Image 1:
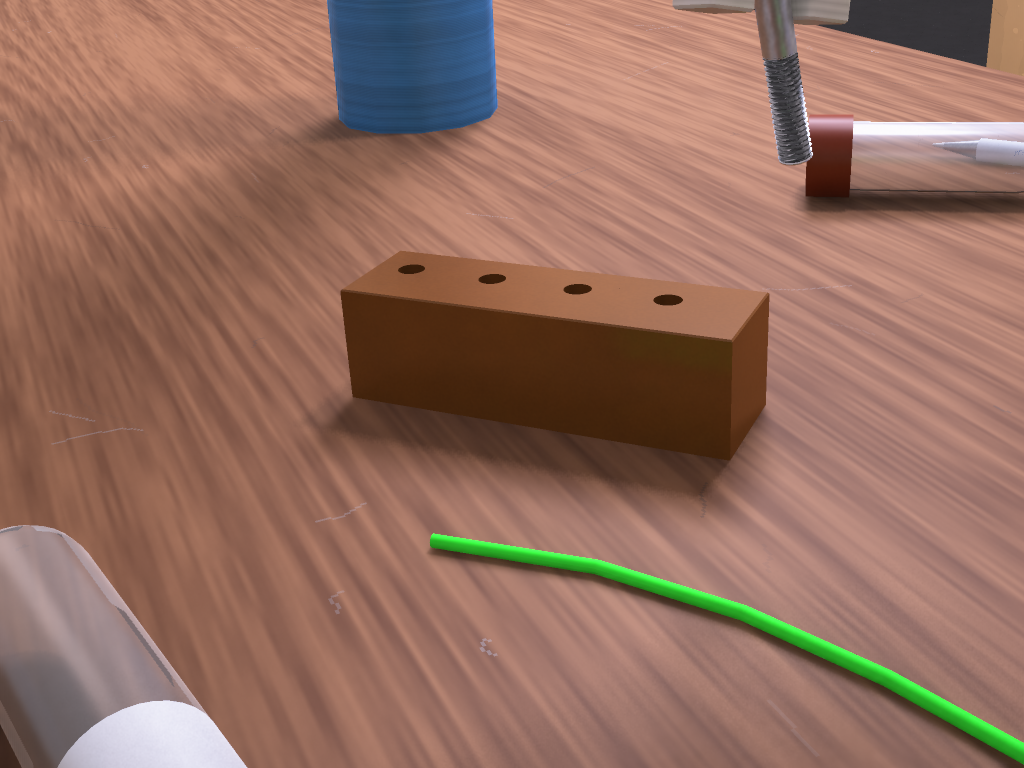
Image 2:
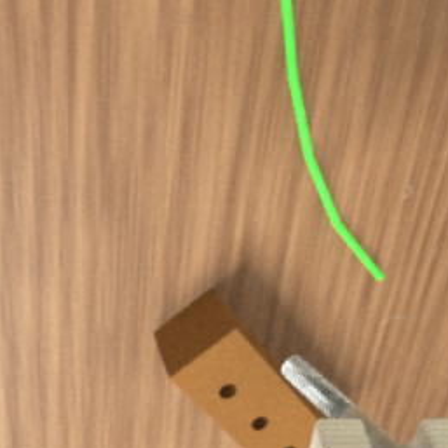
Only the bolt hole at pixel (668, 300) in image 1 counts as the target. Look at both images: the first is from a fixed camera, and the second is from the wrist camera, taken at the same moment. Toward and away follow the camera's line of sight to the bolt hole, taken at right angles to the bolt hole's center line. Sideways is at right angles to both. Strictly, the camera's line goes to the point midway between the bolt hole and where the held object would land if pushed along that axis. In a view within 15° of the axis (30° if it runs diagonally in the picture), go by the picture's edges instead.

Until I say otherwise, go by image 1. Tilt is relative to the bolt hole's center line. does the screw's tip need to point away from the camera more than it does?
no

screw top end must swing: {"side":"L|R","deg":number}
{"side":"R","deg":10}

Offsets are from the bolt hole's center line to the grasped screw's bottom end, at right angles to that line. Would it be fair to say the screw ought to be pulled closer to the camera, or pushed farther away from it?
pushed

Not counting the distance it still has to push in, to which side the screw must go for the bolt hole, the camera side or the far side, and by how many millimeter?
To the far side, 33 mm.
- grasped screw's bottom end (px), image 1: [795, 158]
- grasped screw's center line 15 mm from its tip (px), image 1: [783, 77]
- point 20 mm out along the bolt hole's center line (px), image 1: [667, 209]
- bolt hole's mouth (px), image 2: [227, 391]
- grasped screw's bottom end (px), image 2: [291, 365]
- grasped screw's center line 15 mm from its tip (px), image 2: [334, 404]
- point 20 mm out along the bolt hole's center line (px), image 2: [248, 434]
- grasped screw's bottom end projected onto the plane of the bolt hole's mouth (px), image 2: [236, 284]
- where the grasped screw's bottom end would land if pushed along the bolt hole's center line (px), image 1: [787, 367]
